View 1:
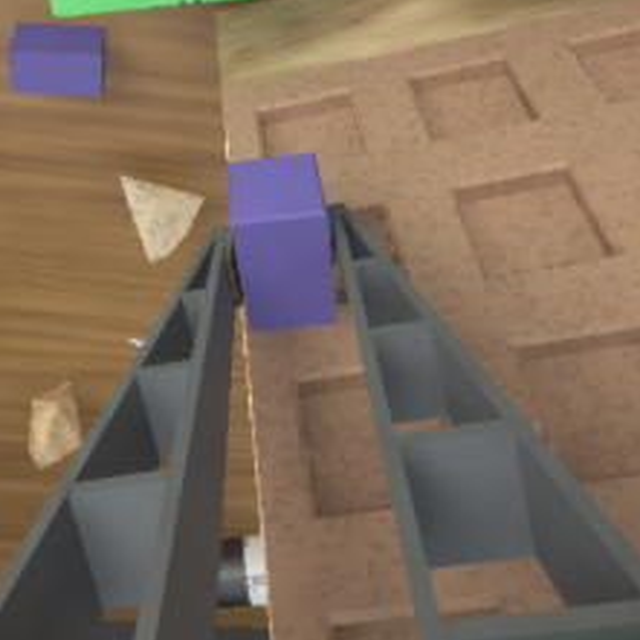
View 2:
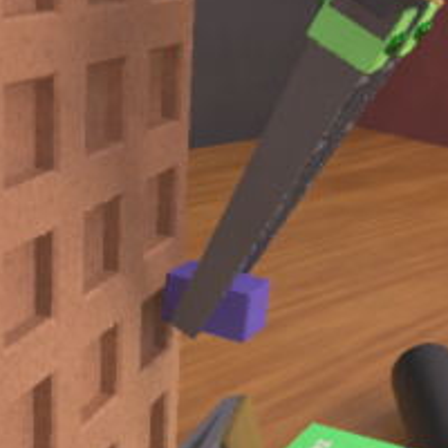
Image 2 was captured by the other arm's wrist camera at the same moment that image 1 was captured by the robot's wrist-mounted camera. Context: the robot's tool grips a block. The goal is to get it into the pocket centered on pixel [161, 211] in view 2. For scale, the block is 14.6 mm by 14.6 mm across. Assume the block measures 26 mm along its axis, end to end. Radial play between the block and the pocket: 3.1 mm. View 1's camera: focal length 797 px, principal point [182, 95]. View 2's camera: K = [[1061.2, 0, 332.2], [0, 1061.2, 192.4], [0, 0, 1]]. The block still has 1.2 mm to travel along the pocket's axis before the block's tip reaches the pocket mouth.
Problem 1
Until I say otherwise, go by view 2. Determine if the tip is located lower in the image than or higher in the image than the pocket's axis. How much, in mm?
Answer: 21.1 mm lower

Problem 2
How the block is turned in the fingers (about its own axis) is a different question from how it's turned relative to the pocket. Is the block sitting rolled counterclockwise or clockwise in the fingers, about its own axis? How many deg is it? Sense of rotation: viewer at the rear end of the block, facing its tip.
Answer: 0.4 deg clockwise

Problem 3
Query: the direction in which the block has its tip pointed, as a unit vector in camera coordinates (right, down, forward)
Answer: [-0.93, -0.21, 0.30]

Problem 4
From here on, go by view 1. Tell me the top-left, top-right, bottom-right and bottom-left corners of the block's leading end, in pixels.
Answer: [248, 271], [322, 263], [333, 323], [253, 331]

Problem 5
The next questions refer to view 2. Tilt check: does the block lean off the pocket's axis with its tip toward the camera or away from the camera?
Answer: Away

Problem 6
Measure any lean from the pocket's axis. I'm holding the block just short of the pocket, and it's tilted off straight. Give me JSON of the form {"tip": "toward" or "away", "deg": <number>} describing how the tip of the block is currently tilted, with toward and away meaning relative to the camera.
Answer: {"tip": "away", "deg": 4.4}

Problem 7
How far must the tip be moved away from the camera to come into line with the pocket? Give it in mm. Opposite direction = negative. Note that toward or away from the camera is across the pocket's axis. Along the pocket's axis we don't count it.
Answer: -17.6

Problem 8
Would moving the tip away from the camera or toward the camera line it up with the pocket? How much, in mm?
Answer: 17.6 mm toward

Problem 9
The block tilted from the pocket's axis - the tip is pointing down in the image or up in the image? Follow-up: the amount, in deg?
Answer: 5.2 deg up

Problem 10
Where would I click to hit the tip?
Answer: [175, 289]

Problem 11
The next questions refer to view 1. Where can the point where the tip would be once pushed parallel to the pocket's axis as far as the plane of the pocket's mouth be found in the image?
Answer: [290, 300]

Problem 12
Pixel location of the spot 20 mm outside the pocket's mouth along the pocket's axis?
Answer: [356, 356]

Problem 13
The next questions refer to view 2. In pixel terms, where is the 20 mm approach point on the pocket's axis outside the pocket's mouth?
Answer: [229, 221]

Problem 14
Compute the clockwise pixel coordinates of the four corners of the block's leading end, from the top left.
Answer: [166, 273], [188, 261], [184, 304], [161, 317]

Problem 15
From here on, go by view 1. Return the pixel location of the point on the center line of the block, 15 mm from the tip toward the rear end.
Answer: [281, 235]

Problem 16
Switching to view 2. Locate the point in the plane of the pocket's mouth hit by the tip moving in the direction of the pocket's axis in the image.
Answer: [171, 288]

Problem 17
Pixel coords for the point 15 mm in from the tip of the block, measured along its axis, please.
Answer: [221, 301]

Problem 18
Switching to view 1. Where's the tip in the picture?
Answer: [289, 296]

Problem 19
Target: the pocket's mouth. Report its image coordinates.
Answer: [374, 430]

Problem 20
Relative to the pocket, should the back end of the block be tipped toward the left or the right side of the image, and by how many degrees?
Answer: Toward the left side, 6.1 degrees

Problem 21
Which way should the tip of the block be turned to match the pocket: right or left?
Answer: Right
